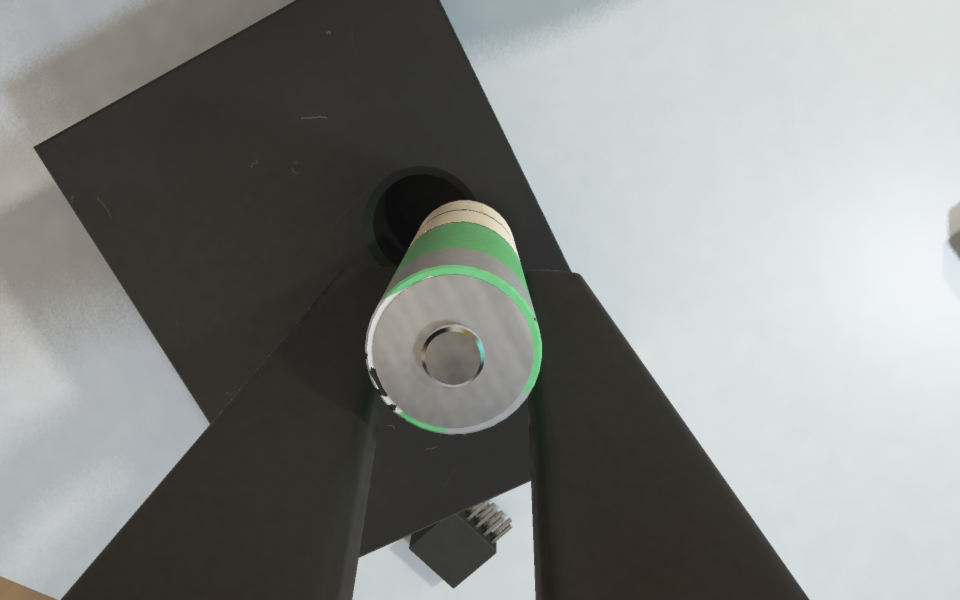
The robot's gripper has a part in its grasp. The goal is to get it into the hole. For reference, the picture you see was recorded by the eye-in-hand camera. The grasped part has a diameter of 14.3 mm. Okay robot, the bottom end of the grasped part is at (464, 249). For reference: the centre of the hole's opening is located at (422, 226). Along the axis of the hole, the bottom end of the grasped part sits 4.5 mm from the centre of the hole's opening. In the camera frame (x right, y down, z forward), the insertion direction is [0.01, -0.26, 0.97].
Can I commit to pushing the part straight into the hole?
Not yet. Shift the part 6 mm left and 3 mm up in the image. Then slide it straight in.
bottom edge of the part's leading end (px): (465, 297)
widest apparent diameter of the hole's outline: 102 px
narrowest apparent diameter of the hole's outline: 99 px
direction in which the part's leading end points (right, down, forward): [0.00, -0.23, 0.97]
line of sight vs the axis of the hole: 10.6°
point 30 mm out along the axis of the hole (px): (399, 270)
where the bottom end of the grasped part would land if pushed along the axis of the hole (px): (465, 243)
